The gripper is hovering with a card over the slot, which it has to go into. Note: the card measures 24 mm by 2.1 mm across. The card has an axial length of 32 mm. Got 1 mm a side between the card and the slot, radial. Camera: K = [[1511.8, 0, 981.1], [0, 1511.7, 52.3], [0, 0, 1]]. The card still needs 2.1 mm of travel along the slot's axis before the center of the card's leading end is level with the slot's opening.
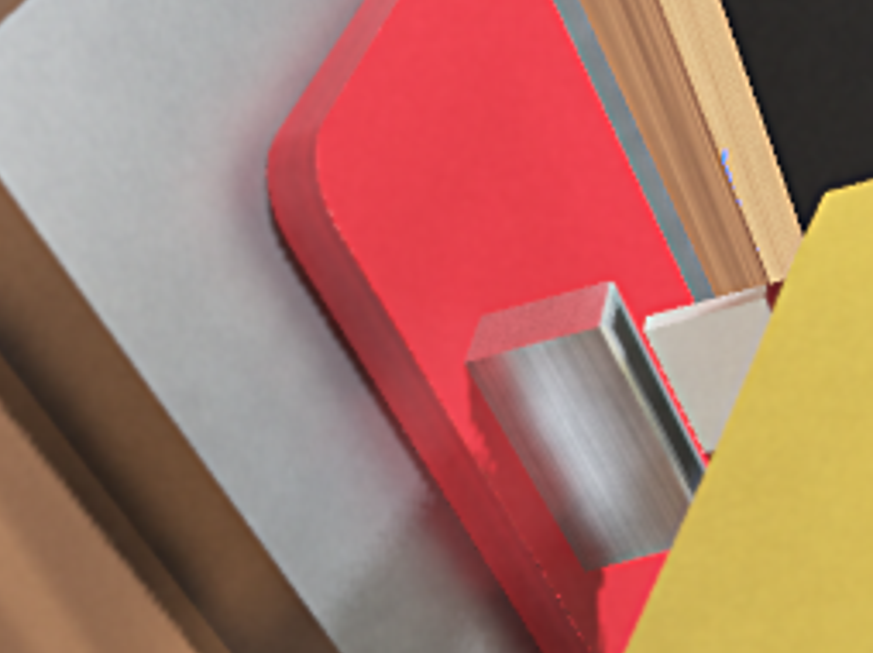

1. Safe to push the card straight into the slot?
Not yet. Move the card 1 mm toward the top of the picture. Then guide it straight in.
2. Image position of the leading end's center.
(688, 414)
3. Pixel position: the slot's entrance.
(664, 412)
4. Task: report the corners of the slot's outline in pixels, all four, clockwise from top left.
(618, 300), (712, 489), (709, 518), (611, 327)
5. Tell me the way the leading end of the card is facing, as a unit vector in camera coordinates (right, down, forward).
[-0.96, 0.27, 0.07]
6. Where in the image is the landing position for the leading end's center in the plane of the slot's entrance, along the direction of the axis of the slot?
(668, 420)
